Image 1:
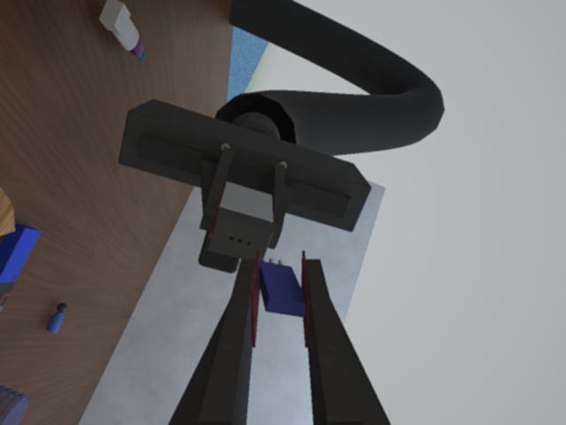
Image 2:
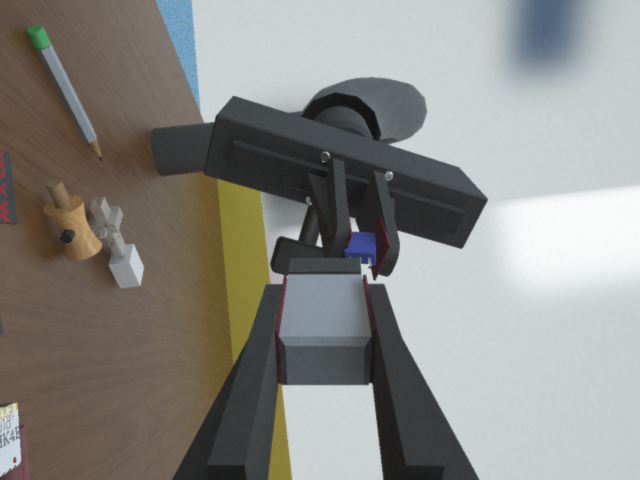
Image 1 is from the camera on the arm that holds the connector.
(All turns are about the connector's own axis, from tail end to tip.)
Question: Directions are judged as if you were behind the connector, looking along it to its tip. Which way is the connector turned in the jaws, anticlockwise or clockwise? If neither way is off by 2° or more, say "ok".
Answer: clockwise

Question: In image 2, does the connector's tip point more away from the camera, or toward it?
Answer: toward

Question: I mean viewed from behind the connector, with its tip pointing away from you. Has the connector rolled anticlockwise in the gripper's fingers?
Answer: no

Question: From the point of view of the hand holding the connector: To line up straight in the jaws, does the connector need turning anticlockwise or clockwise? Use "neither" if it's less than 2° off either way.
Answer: anticlockwise
